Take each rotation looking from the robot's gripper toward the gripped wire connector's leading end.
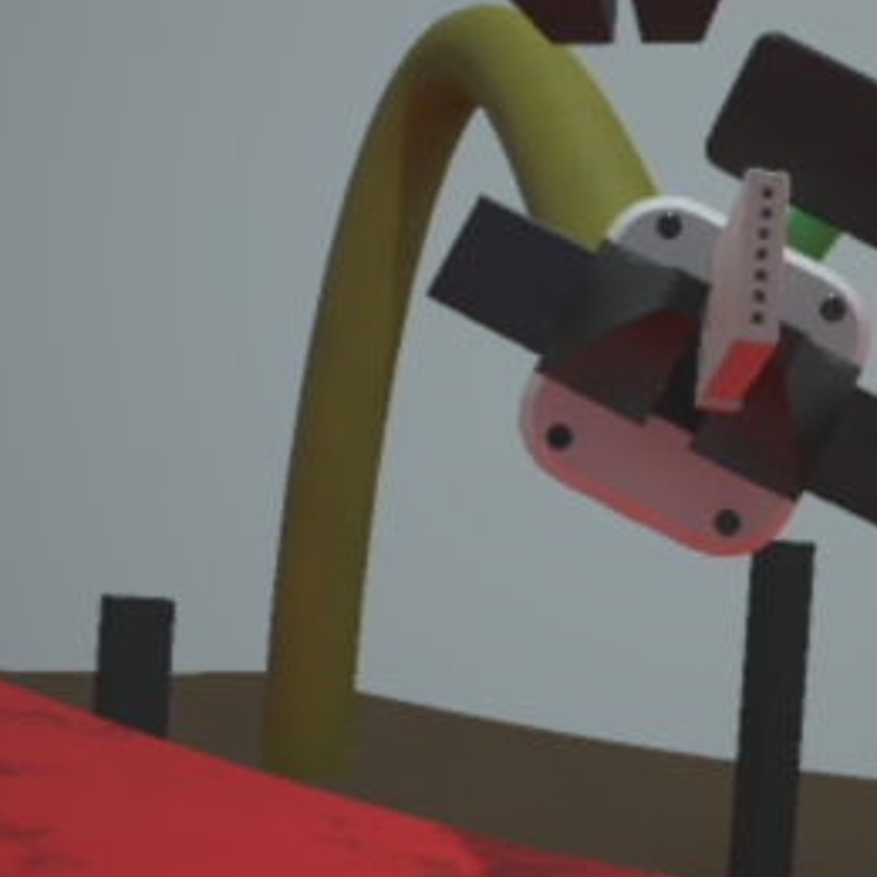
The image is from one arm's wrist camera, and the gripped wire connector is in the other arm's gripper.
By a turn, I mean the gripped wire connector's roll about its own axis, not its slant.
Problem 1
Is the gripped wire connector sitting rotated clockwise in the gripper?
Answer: Yes
